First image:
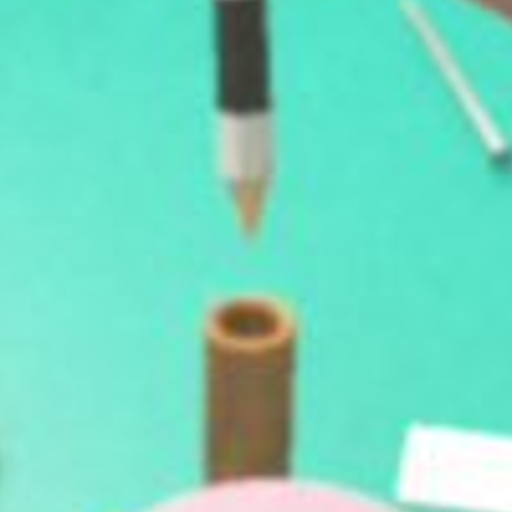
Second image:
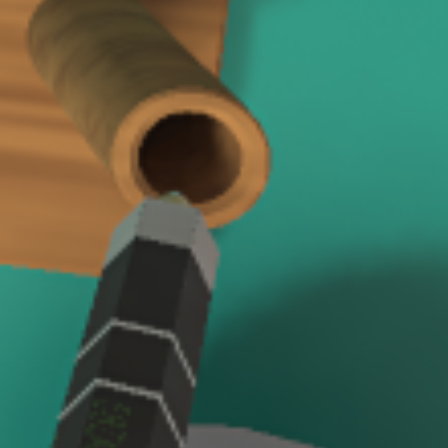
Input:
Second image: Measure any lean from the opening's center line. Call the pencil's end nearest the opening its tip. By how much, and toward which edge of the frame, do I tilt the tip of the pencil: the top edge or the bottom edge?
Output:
6.1° toward the bottom edge

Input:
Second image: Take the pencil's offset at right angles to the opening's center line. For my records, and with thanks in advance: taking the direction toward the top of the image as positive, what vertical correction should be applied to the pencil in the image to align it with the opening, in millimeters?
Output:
+0.7 mm

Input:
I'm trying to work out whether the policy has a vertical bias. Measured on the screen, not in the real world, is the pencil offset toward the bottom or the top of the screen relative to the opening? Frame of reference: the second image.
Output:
Bottom

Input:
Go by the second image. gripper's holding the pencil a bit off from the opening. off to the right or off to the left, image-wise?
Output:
to the left

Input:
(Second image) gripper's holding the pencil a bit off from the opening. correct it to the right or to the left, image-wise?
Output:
to the right

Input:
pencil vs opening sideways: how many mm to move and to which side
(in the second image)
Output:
3.1 mm, right

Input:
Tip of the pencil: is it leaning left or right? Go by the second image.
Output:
Right.
